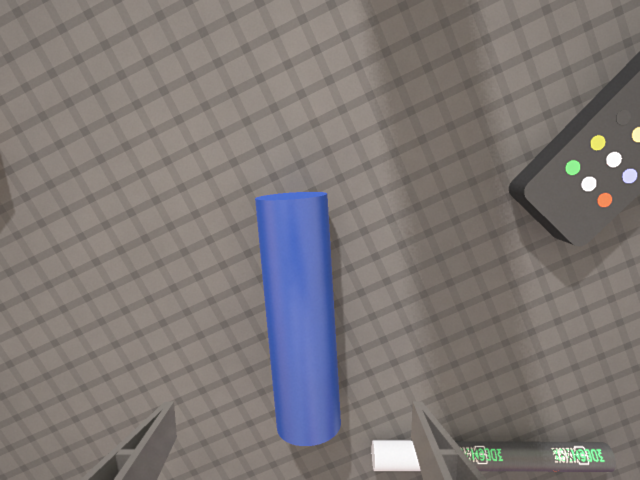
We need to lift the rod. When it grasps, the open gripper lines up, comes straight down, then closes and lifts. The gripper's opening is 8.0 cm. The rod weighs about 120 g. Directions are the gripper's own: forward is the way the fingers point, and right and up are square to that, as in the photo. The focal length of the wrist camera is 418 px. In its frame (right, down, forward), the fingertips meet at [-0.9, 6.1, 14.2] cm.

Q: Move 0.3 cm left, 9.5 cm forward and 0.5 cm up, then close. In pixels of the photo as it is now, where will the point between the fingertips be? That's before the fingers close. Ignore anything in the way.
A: [299, 305]

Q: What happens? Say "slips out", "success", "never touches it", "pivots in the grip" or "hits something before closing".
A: success

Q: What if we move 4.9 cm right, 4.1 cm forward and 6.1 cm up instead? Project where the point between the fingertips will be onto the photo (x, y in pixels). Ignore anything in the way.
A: [418, 222]

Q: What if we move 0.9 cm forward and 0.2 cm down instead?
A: [295, 408]
